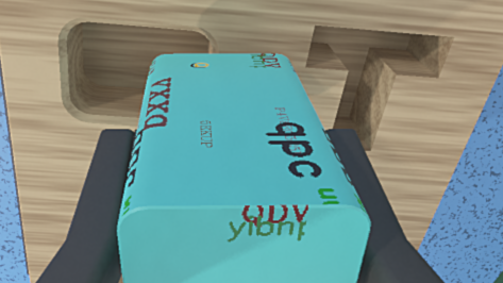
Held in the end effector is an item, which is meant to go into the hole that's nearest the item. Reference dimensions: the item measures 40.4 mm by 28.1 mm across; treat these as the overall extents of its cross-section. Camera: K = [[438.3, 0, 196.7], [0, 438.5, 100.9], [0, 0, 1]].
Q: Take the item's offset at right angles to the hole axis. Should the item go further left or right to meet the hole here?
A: left
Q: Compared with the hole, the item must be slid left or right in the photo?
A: Left
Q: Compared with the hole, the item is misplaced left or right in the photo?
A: Right
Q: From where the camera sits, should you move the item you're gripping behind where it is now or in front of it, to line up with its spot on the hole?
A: In front
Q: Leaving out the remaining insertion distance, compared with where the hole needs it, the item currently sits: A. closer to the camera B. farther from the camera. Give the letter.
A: B
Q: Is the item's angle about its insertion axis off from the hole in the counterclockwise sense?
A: Yes.
